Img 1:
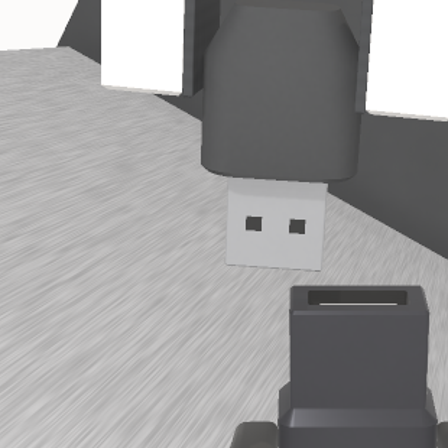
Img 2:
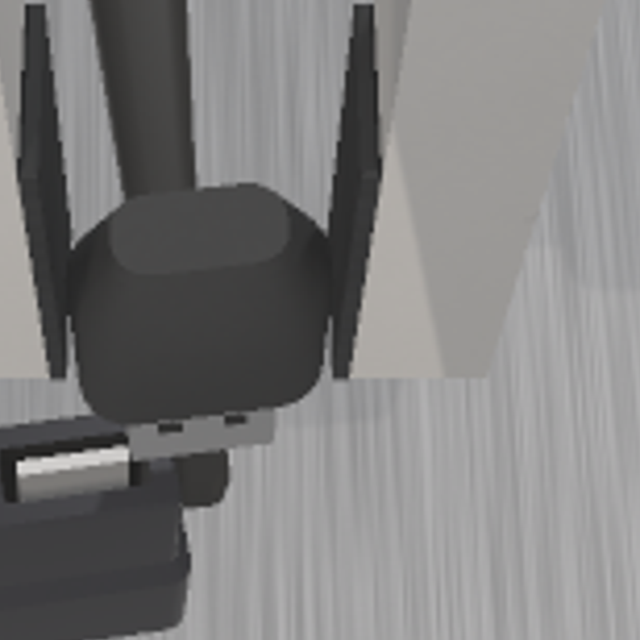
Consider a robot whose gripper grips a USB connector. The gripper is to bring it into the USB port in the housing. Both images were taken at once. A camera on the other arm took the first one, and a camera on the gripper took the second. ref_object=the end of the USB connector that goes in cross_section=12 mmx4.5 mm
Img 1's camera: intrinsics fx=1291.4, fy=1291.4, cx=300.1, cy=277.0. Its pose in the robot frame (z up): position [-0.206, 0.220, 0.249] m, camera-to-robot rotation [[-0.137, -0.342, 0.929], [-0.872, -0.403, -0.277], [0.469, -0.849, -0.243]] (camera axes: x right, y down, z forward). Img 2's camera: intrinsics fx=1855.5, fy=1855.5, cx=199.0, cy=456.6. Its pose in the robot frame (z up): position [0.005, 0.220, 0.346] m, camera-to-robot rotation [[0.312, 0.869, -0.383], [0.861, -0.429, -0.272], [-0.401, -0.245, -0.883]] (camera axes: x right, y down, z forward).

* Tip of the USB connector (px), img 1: (274,263)
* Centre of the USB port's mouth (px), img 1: (358,297)
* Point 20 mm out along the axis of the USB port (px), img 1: (360,142)
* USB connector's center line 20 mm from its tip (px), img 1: (282,105)
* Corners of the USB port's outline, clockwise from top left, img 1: (307,290), (407,290), (410,305), (307,305)
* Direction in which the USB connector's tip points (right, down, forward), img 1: [-0.06, 0.94, 0.35]
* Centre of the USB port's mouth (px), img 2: (74,466)
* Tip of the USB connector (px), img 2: (199,428)
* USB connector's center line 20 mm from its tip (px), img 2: (199,313)
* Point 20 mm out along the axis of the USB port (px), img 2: (72,355)
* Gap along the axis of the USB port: 4 mm
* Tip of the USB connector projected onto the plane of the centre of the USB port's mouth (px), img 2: (196,451)
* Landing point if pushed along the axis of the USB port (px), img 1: (274,296)
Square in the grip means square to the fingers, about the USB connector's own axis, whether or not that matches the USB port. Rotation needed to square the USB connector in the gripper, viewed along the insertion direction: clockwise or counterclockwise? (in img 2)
Clockwise
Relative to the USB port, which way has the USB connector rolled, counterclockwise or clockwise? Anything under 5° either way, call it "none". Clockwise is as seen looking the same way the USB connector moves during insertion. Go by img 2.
none
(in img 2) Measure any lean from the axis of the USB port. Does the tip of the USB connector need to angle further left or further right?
Further left
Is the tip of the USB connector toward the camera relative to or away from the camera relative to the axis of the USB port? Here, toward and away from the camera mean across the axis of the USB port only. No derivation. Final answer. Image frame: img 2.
Away
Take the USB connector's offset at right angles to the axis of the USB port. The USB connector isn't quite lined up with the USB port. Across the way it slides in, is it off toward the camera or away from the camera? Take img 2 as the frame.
away
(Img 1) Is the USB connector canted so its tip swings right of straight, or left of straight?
Left
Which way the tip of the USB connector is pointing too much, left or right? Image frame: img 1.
It points too much to the left.
